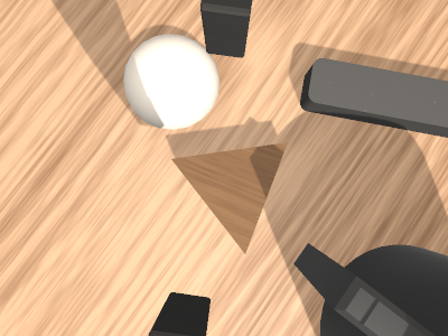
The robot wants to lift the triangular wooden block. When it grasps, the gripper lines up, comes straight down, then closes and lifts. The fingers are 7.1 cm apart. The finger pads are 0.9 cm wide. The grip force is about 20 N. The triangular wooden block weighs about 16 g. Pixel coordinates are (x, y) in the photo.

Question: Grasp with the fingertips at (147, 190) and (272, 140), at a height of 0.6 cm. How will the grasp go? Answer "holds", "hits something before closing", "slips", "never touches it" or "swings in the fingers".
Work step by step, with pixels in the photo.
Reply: Way in: a finger hits the triangular wooden block at (279, 143).
Answer: hits something before closing
